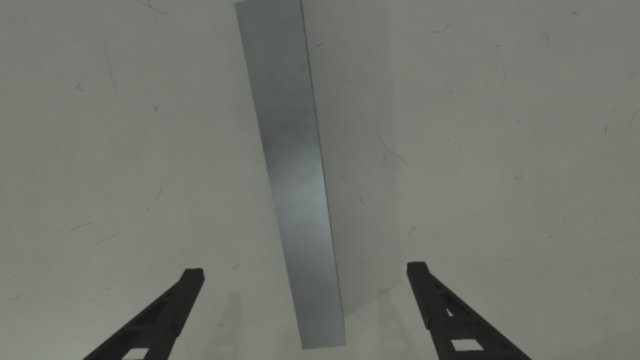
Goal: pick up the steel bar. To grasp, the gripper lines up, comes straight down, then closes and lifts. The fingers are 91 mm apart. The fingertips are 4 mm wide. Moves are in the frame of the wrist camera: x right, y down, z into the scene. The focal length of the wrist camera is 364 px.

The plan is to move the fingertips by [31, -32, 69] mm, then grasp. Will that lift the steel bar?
No.

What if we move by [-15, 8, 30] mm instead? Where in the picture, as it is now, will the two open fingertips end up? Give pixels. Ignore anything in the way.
[193, 275] and [364, 270]

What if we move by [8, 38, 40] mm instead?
[241, 323] and [404, 318]

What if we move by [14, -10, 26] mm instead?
[247, 242] and [421, 237]

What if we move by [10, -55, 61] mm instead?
[252, 160] and [399, 155]
